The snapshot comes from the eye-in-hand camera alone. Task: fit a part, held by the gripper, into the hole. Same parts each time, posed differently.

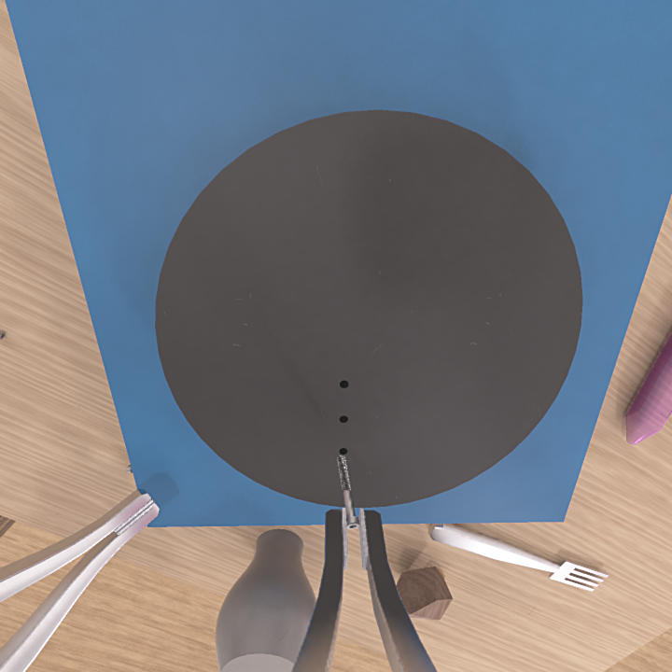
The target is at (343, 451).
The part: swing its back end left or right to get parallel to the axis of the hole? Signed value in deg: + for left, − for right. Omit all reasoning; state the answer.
7
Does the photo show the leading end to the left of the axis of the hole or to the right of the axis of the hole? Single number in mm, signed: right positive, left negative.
-1.0
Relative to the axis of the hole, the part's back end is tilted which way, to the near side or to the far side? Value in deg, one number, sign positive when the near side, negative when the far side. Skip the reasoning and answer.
-19
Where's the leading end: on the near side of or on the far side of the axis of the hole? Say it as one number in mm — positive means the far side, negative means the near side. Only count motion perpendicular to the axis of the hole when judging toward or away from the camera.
-3.3
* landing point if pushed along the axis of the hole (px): (340, 444)

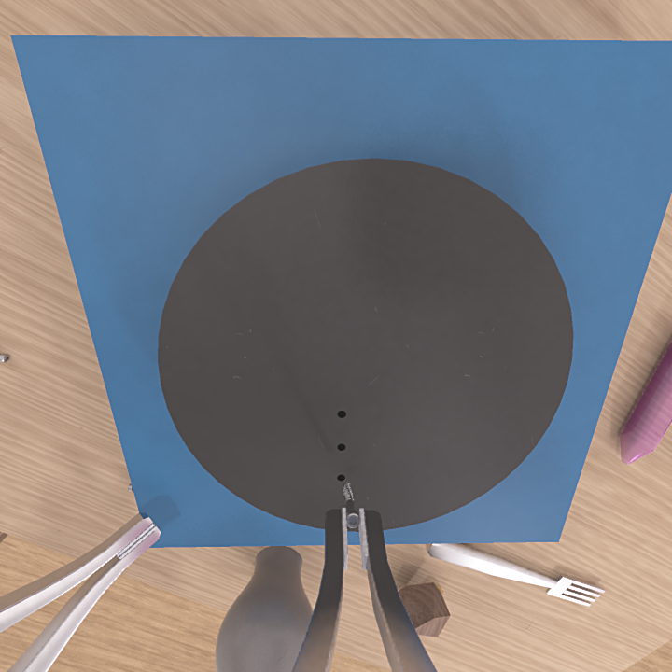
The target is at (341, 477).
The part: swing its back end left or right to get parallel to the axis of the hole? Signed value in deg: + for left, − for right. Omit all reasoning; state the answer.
3
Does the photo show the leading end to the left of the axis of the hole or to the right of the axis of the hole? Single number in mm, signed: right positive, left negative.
2.0
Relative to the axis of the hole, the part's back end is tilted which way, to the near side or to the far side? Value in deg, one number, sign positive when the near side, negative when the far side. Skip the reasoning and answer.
19
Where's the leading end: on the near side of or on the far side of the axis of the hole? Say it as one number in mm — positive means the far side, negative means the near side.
-1.2
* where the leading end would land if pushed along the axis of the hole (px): (346, 475)

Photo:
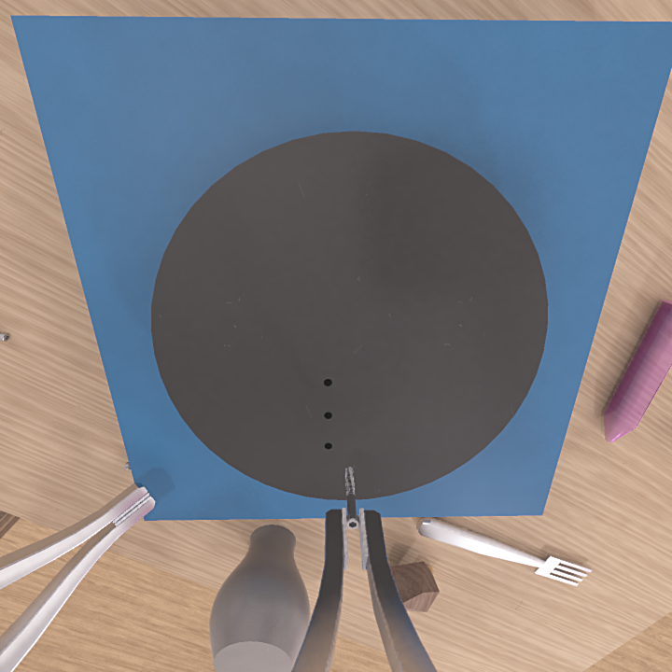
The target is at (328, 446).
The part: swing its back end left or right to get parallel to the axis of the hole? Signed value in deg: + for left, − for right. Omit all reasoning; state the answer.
0
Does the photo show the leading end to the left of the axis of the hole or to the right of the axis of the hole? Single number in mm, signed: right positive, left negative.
7.8
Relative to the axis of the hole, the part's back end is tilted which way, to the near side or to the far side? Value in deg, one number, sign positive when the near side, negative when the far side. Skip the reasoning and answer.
0
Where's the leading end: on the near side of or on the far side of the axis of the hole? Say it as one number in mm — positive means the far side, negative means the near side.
-0.2
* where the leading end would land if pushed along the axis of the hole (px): (347, 445)

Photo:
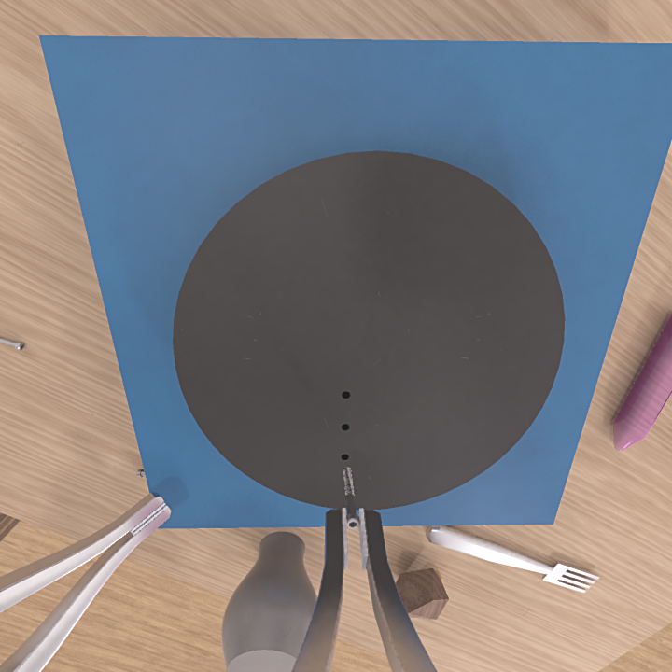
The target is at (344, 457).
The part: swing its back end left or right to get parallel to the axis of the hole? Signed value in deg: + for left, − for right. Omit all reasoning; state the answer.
2
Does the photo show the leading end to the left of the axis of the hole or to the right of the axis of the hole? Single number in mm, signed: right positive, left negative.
0.6
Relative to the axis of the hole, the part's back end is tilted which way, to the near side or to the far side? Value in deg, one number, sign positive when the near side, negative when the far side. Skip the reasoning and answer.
0
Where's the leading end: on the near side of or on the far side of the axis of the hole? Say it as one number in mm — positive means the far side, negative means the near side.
-5.4
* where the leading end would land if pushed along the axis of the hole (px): (345, 446)

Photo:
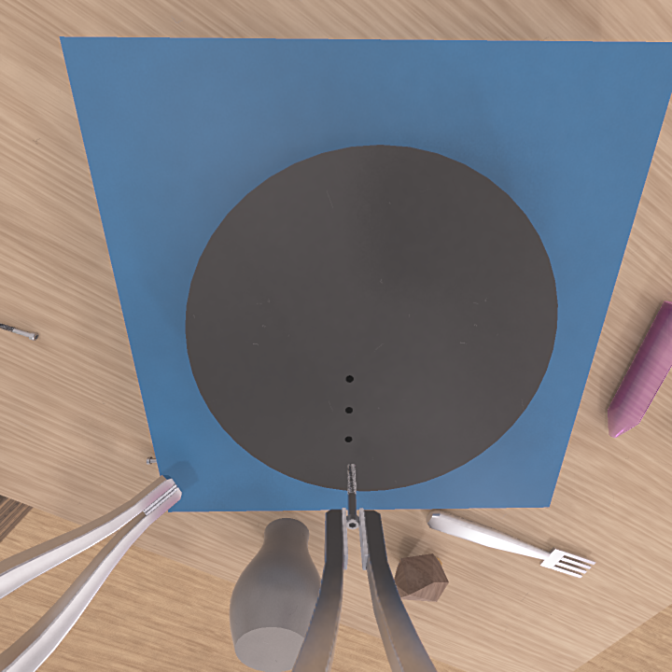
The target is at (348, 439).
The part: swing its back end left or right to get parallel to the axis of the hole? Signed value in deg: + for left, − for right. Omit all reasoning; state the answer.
-3
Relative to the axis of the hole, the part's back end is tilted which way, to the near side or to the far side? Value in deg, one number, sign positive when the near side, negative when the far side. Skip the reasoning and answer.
-4
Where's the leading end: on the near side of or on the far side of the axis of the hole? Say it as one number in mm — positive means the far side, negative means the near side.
-4.7
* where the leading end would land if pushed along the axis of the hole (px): (348, 430)

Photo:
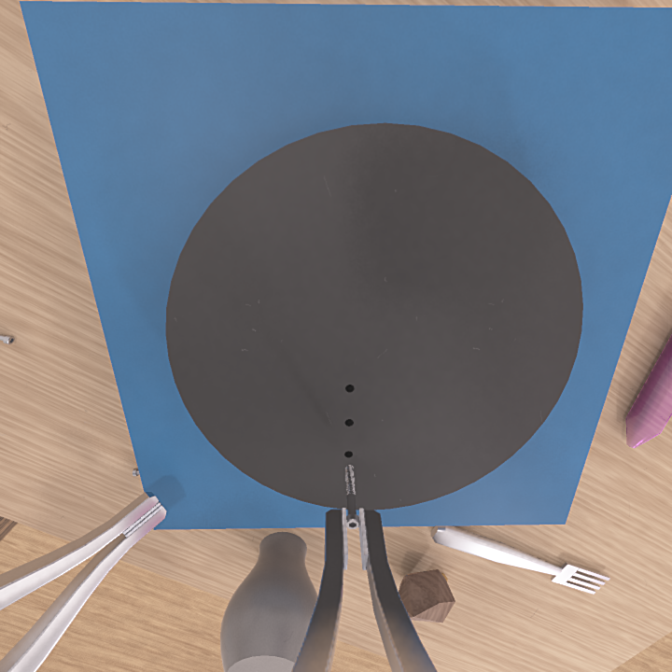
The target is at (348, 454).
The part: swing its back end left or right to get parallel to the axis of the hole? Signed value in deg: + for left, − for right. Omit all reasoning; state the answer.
-1
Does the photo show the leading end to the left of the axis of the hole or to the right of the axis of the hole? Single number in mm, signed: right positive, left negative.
-0.1
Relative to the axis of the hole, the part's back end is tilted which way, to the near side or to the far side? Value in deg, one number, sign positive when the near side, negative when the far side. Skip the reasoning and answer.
-3
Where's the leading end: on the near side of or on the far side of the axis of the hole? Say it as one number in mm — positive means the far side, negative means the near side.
-0.1
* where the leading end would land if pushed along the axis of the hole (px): (348, 454)

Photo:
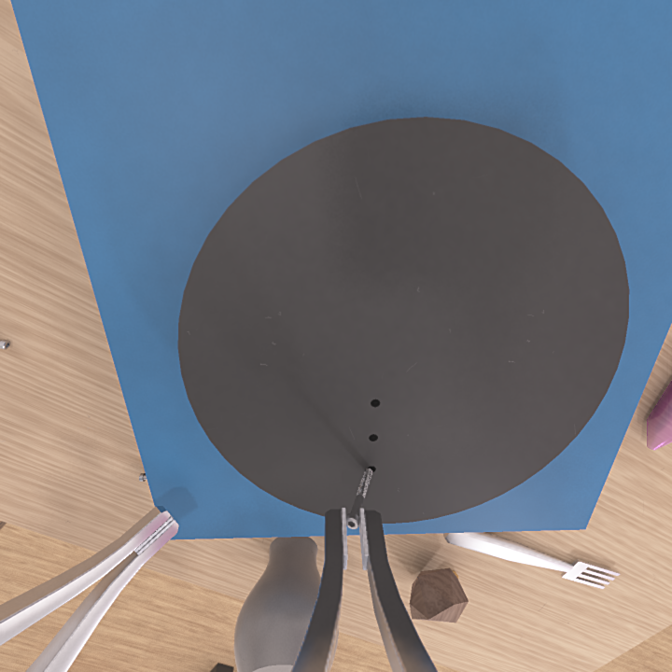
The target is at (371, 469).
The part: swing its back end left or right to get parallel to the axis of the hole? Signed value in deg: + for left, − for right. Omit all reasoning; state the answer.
-19
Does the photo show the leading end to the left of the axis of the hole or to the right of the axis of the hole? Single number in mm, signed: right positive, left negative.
-1.2
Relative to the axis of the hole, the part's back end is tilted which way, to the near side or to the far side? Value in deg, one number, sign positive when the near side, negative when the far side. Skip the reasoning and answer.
5
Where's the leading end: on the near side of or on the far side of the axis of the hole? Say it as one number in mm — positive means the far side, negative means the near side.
0.2
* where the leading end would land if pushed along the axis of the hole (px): (368, 470)

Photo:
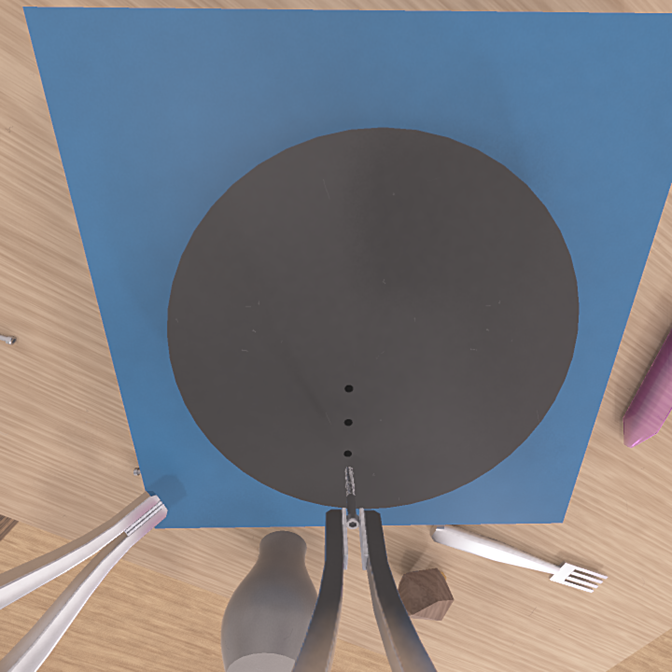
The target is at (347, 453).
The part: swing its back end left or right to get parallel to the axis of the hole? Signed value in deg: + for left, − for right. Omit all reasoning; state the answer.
0
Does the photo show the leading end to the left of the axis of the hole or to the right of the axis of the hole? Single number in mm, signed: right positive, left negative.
0.0
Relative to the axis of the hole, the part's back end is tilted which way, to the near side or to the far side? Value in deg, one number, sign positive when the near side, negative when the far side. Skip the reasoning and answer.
0
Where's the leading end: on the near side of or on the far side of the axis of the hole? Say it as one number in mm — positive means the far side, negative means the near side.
0.0
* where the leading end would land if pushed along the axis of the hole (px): (347, 453)
